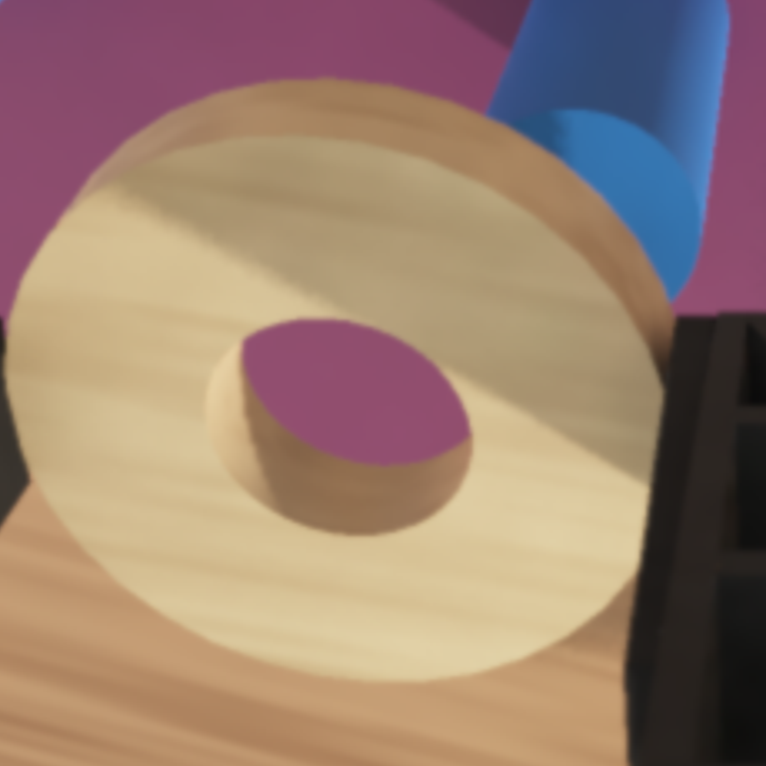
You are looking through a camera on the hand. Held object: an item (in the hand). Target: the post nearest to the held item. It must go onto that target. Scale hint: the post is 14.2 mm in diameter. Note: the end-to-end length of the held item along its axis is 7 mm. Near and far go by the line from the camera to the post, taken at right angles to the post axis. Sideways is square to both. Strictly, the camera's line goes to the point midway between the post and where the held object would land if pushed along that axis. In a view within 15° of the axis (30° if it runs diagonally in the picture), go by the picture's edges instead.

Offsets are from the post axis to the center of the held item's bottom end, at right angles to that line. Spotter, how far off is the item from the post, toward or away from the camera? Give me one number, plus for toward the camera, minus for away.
-11.1 mm
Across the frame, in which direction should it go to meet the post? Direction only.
right
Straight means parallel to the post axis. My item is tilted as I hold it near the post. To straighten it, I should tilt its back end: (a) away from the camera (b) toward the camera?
b
